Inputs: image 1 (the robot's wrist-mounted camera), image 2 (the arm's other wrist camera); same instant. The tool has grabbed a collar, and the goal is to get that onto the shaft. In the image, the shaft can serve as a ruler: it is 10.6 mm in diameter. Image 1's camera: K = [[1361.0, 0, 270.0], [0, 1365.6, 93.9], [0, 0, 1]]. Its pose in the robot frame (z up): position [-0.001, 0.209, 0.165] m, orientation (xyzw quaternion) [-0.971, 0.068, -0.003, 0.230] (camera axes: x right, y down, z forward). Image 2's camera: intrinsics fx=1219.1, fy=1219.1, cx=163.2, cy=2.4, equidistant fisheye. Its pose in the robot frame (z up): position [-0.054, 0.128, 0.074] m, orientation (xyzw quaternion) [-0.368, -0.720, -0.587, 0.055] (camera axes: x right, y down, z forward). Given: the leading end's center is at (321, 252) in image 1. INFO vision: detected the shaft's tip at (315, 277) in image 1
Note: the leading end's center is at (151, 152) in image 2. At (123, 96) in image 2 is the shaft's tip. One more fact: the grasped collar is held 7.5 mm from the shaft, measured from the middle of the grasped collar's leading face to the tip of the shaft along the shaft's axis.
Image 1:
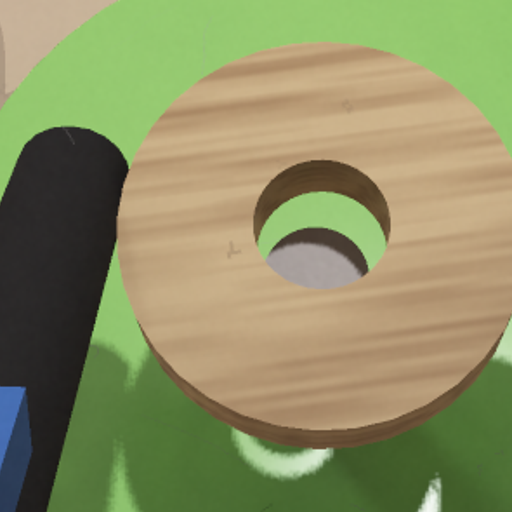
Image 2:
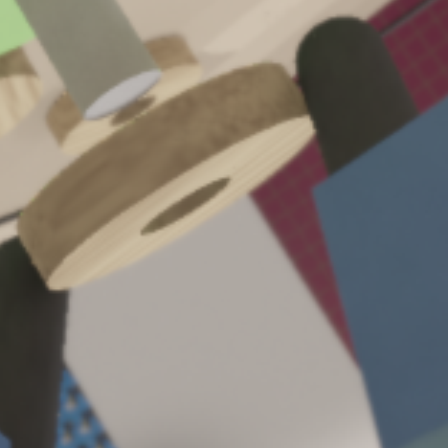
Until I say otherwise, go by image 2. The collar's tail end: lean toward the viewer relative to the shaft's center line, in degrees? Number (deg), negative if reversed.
0.1
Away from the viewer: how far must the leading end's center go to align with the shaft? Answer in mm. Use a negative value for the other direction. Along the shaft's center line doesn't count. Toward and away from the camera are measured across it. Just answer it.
-0.1
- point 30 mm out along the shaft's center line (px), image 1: (317, 152)
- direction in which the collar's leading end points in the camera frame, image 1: [0.04, 0.45, 0.89]
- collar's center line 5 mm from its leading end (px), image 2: (174, 188)
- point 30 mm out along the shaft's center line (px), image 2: (258, 316)
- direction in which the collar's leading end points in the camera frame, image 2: [-0.52, -0.80, 0.31]
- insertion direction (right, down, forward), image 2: [-0.51, -0.80, 0.31]
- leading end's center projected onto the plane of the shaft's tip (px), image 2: (119, 98)
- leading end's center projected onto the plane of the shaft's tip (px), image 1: (321, 278)
